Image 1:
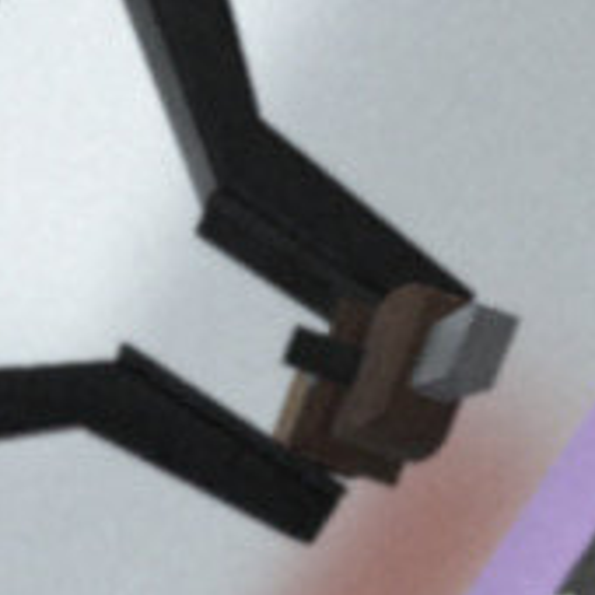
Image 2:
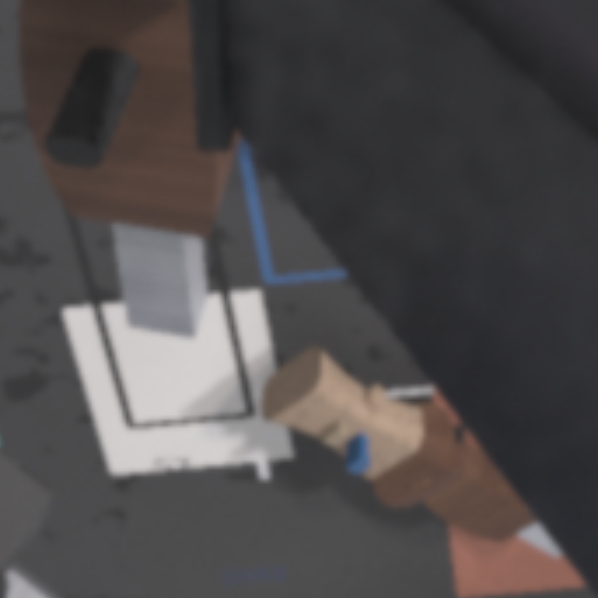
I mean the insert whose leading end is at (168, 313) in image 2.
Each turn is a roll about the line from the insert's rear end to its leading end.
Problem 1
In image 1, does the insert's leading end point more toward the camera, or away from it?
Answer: toward

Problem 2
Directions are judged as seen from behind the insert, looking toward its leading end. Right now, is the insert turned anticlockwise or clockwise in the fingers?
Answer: clockwise

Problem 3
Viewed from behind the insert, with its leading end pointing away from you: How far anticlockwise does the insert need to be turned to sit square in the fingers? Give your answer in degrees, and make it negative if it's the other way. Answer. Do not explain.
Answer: 12.6
